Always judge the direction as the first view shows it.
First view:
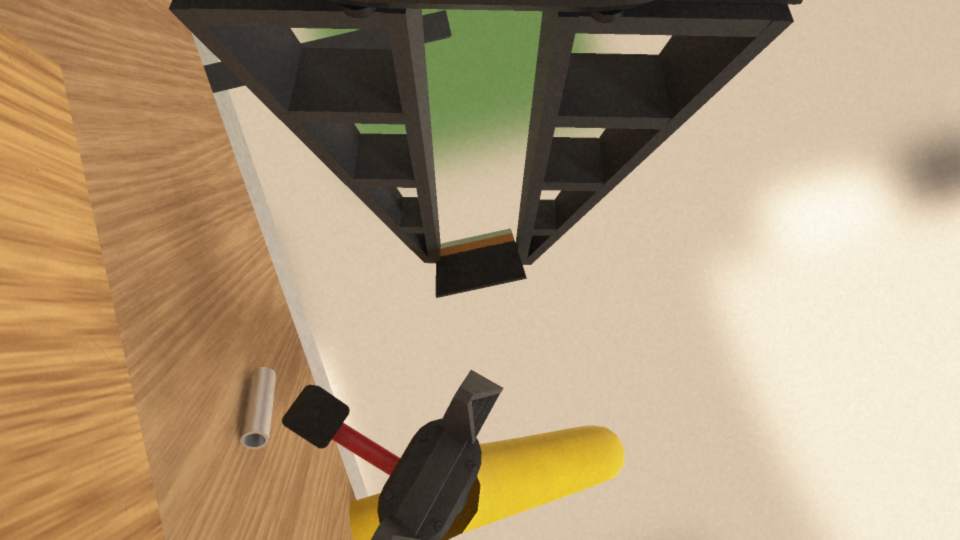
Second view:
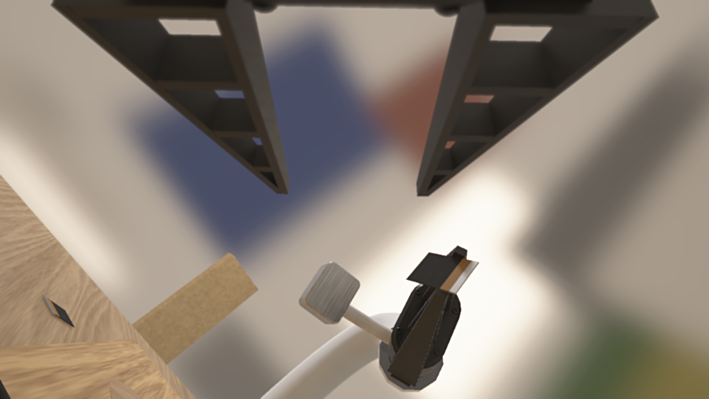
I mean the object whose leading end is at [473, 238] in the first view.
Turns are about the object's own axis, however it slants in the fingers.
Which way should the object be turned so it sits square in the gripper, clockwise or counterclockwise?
Clockwise
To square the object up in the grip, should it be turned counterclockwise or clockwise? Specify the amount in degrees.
Clockwise, 13°
